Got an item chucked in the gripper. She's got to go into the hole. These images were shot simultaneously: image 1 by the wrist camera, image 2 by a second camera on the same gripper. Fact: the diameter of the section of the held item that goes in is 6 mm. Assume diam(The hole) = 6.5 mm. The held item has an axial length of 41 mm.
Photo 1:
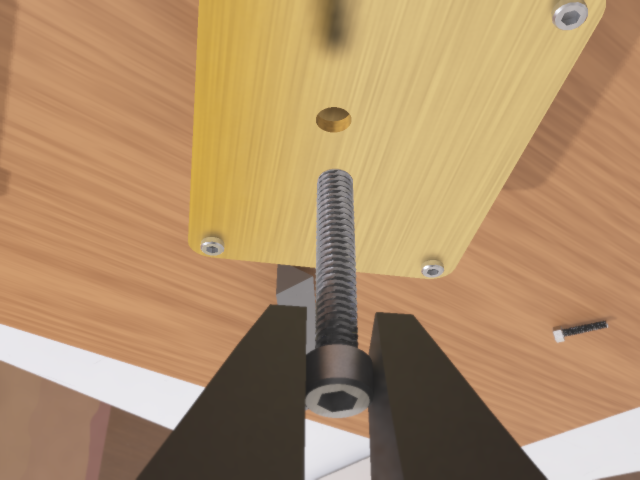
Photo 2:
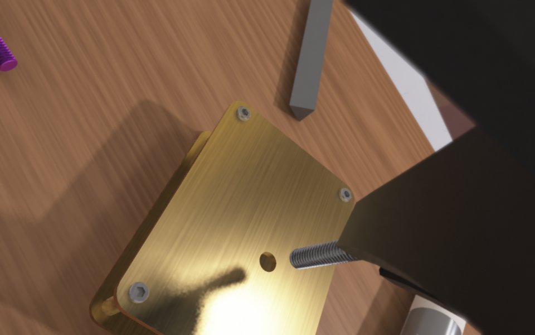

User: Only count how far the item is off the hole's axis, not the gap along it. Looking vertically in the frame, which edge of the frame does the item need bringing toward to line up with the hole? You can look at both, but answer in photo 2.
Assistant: The top edge
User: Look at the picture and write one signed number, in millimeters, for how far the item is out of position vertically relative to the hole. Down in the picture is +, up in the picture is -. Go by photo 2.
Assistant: +2.4 mm
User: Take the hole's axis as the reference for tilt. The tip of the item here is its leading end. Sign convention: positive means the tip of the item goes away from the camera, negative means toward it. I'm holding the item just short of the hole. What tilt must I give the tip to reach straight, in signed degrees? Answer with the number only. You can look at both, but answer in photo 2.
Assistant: -5.2
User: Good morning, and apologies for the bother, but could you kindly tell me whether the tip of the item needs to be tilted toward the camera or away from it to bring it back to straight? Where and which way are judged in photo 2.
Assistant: Toward
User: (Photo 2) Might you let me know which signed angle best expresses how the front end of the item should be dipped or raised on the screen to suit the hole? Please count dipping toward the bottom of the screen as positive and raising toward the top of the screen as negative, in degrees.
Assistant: +6.0°
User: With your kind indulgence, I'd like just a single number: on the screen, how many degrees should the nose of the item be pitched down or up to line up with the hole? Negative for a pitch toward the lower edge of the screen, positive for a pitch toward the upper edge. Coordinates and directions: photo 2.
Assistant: -6.0°
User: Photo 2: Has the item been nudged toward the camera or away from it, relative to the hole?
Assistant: Toward it
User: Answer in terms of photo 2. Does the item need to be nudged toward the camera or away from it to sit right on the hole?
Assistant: Away from it
